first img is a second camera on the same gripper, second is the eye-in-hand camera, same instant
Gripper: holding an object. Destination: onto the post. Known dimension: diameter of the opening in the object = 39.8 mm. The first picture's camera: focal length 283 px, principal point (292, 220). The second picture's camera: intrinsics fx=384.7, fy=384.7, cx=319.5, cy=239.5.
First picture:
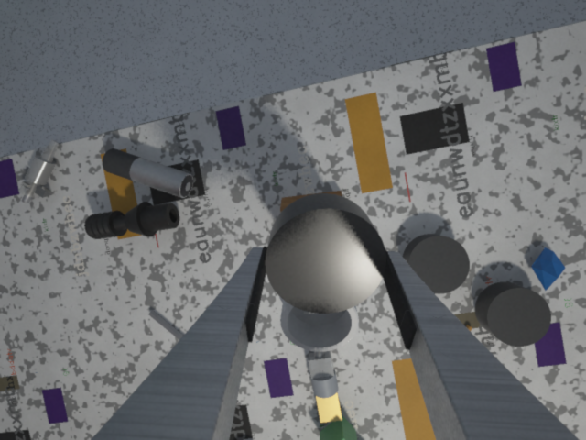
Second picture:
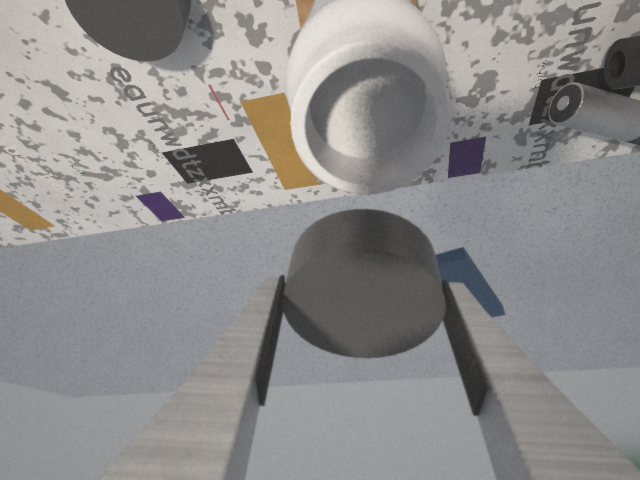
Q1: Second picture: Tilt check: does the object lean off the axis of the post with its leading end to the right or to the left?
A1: right
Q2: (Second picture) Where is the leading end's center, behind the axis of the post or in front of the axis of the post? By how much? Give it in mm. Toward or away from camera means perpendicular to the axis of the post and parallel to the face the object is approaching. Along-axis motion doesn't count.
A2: behind, 43.6 mm
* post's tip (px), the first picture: (319, 323)
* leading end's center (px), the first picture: (321, 243)
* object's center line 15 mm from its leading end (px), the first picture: (324, 261)
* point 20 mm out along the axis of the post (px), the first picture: (320, 358)
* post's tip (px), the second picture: (369, 128)
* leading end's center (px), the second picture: (362, 267)
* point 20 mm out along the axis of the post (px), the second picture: (374, 168)
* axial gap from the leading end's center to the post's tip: 1.2 mm
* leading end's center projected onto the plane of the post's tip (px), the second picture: (362, 264)
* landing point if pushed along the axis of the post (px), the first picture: (321, 242)
